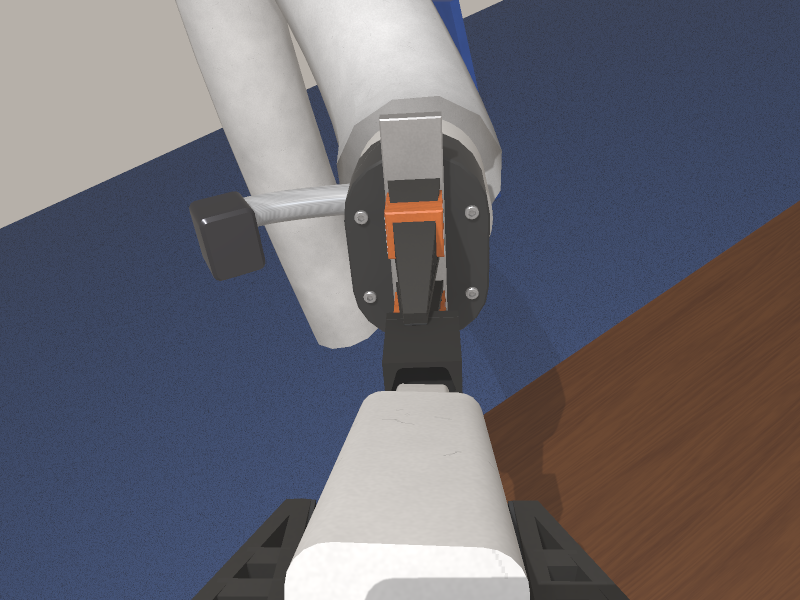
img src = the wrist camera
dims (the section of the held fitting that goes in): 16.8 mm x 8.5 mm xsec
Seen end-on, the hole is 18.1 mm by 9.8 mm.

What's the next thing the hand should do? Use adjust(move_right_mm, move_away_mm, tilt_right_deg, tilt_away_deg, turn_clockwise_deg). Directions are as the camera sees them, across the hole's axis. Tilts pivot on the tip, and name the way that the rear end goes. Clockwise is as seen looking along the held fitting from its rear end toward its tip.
adjust(0.1, 4.2, 1, 27, -3)
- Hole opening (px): [422, 381]
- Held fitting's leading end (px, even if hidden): [422, 399]
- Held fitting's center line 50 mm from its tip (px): [416, 471]
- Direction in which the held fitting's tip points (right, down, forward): [0.05, -0.11, 0.99]
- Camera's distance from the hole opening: 17.5 cm
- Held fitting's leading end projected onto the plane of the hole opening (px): [422, 369]
